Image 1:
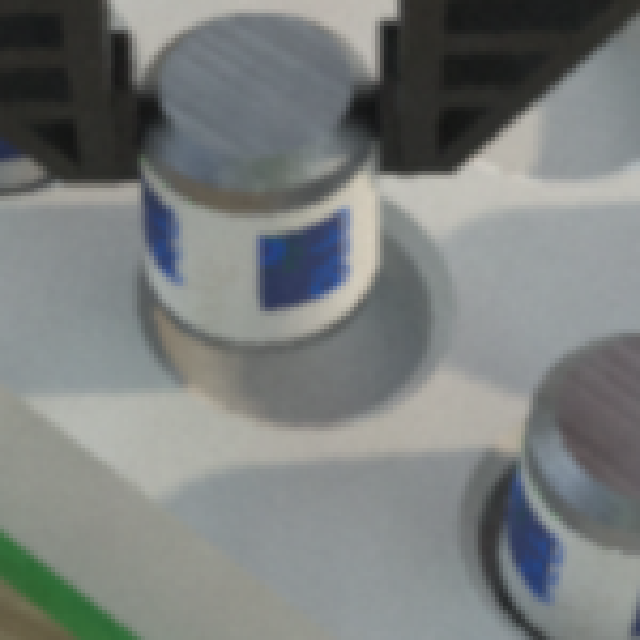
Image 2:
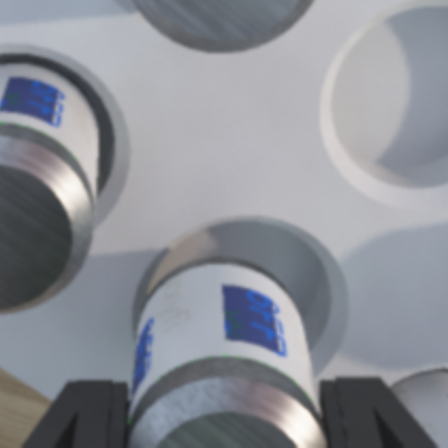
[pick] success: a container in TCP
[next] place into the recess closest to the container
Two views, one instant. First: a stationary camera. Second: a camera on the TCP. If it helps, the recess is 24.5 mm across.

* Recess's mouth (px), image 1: (295, 298)
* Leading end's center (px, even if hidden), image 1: (262, 279)
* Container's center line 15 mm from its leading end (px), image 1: (258, 167)
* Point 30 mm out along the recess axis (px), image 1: (323, 85)
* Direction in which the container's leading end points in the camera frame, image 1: [0.07, 0.61, 0.79]
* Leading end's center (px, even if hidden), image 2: (219, 322)
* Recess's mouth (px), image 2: (241, 314)
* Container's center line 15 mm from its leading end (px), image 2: (223, 408)
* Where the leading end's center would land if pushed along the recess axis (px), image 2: (217, 312)
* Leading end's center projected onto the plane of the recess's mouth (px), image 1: (260, 292)
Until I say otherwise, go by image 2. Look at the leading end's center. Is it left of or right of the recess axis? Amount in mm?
2.9 mm left
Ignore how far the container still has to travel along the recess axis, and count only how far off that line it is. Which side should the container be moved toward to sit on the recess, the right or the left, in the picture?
right
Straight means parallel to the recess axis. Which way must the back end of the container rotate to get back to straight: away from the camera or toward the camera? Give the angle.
Away from the camera, 4°
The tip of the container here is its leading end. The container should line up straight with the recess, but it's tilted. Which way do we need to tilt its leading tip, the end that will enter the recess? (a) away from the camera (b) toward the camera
b
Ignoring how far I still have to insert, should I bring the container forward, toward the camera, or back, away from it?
I should bring it back.
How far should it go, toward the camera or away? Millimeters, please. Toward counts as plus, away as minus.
-1.1 mm
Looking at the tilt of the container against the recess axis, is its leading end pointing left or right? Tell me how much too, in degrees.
4 degrees right
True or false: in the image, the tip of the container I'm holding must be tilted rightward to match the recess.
False
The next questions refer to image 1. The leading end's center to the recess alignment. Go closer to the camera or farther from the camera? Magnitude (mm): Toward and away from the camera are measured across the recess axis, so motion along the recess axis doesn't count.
0.2 mm closer
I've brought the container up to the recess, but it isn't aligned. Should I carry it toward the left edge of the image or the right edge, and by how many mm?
The right edge, 3.1 mm
